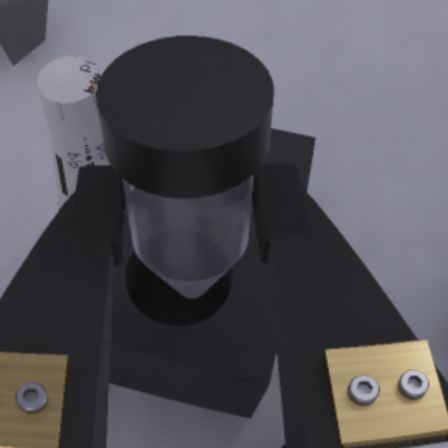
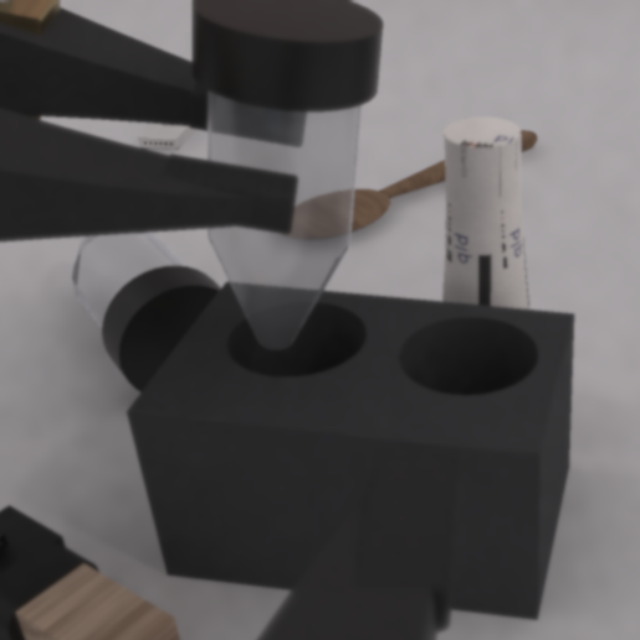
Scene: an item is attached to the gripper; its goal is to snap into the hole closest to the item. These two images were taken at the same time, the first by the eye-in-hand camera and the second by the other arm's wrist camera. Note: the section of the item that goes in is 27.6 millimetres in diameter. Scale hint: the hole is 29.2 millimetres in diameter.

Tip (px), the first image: [192, 287]
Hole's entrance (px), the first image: [178, 276]
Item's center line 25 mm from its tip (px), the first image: [190, 231]
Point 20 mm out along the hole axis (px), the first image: [178, 242]
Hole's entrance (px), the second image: [297, 337]
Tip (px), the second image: [275, 341]
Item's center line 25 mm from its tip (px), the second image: [280, 234]
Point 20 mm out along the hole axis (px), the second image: [286, 255]
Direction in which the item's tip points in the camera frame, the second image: [-0.17, 0.84, 0.51]
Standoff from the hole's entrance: 0.0017 m
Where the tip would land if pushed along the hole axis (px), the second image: [276, 347]
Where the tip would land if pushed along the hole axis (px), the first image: [191, 290]
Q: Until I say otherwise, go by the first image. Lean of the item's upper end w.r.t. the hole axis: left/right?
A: Left
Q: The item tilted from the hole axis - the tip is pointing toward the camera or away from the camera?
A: Toward
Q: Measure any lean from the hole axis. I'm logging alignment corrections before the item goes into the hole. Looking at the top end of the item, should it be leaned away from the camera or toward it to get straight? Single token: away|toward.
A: toward
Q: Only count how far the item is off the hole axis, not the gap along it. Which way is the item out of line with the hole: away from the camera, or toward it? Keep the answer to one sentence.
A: It is out of line toward the camera.
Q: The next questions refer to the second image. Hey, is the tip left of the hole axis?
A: Yes
